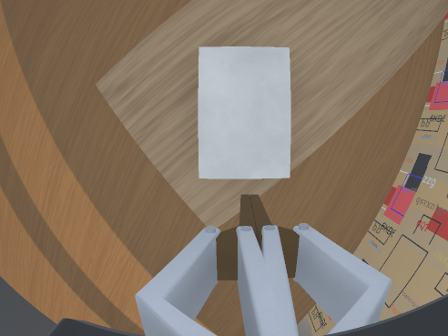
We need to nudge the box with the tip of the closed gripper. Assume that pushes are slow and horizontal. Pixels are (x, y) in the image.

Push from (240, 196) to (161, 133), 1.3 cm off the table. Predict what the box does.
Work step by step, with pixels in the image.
In the image, it goes mostly left.
The center of mass is at (243, 112).
The push's line passes below the center of mass.
Pushing left, below the center of mass, turns it clockwise.
Answer: It slides, and turns clockwise by about 30° (seen from above).
